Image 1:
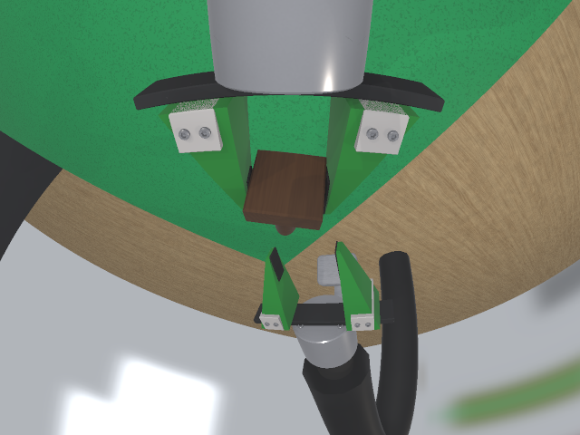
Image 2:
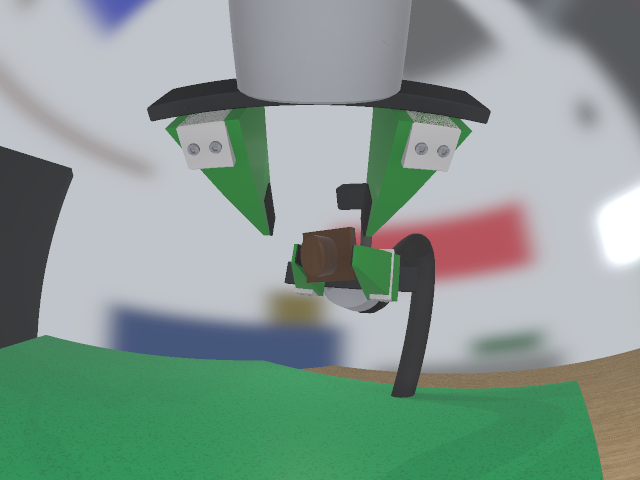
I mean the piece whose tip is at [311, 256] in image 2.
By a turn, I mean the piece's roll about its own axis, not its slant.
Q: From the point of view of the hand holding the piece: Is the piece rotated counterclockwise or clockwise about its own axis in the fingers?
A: clockwise
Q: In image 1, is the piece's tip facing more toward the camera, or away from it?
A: away
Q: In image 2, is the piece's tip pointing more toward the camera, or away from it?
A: toward
